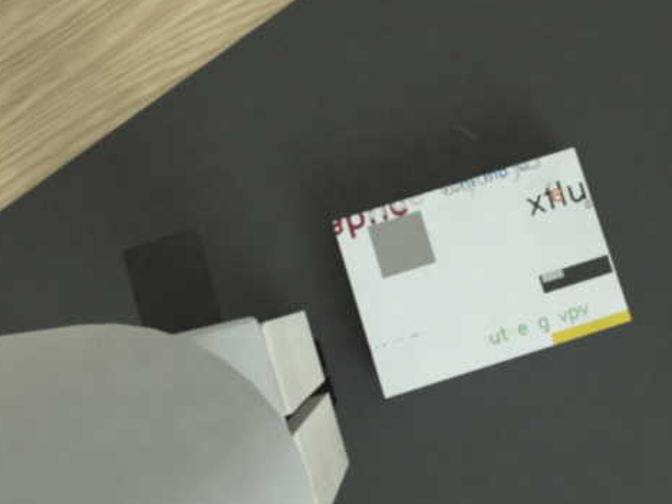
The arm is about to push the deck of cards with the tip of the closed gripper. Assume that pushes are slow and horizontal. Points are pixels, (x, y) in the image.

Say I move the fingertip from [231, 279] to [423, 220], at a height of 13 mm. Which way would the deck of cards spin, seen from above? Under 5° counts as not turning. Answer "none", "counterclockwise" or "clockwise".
clockwise
